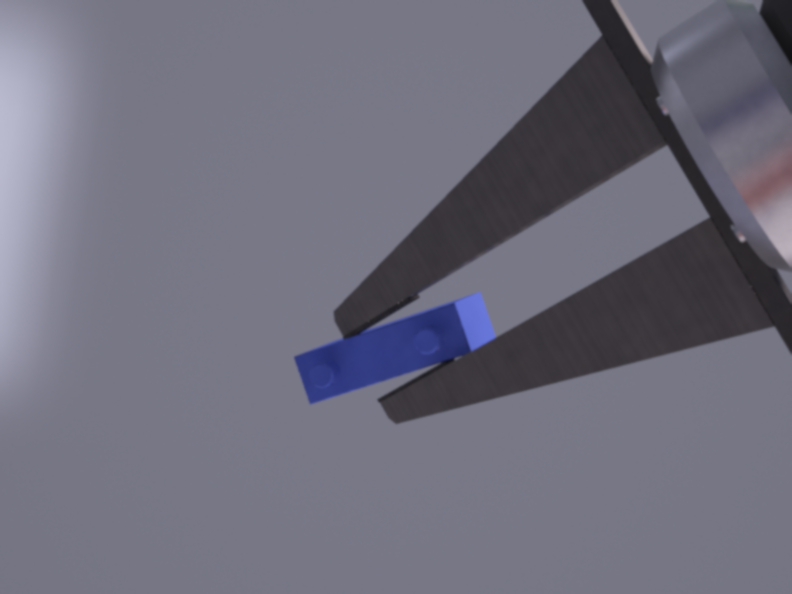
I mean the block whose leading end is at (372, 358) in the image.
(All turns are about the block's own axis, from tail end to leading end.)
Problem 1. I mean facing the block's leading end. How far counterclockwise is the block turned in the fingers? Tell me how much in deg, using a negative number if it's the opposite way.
-11
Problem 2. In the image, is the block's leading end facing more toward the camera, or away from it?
Toward
